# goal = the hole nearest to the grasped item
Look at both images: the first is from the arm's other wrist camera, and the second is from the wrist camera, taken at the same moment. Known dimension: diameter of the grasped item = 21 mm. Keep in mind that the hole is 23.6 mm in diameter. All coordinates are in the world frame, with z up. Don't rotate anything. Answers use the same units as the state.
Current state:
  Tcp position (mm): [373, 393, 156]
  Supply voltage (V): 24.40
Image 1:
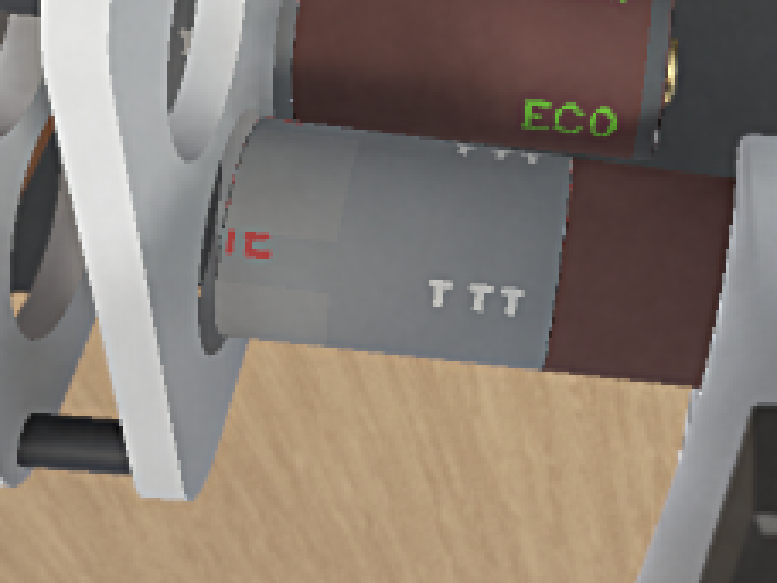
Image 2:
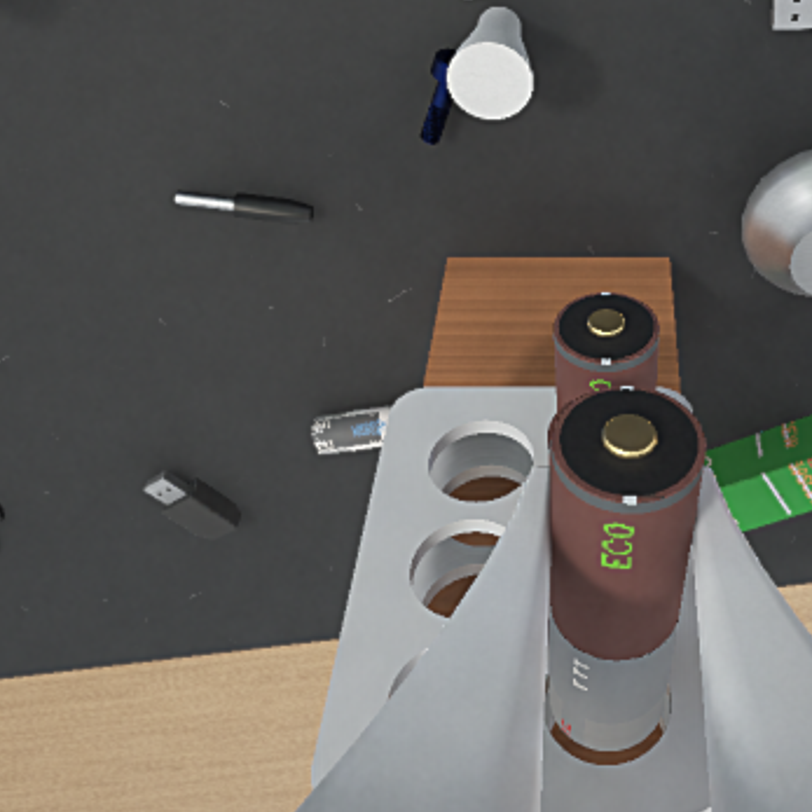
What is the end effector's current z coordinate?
156

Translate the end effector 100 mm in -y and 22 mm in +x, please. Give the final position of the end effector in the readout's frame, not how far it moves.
[395, 293, 156]
